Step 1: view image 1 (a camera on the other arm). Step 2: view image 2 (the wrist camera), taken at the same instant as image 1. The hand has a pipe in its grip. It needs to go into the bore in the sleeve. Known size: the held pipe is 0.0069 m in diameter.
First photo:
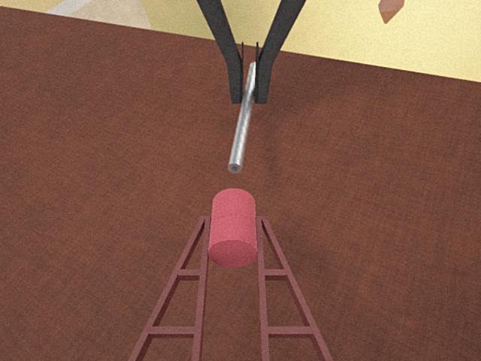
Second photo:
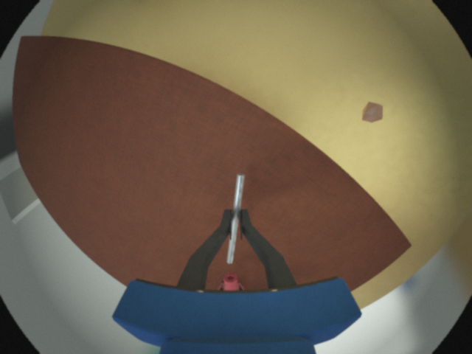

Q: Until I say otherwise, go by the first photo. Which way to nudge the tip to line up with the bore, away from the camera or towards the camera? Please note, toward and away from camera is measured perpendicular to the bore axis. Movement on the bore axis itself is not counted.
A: Towards
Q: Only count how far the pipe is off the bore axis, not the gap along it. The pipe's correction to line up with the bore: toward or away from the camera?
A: Toward
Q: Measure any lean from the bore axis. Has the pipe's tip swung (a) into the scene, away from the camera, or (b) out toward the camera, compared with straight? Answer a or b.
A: a
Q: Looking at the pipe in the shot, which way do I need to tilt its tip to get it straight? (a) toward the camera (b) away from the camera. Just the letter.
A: a
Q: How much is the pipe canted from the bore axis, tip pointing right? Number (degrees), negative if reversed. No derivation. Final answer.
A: -7
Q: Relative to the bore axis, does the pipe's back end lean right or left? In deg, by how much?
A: 7° right
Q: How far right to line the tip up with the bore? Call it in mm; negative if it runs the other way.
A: 0.0
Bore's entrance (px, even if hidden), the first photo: [233, 203]
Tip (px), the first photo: [234, 168]
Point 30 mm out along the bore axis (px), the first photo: [234, 158]
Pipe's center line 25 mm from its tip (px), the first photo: [240, 136]
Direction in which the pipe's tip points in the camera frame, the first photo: [-0.12, 0.72, -0.68]
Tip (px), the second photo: [229, 261]
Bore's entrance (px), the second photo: [230, 277]
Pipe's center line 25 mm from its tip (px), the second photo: [231, 247]
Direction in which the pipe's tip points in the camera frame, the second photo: [-0.11, 0.94, 0.32]
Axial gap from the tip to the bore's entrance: 26.3 mm
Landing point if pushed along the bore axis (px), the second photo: [230, 275]
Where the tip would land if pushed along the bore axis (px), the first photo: [233, 209]
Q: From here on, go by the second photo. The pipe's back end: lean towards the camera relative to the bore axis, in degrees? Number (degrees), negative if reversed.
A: +5
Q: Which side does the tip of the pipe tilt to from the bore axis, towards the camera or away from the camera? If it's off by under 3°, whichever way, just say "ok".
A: Away
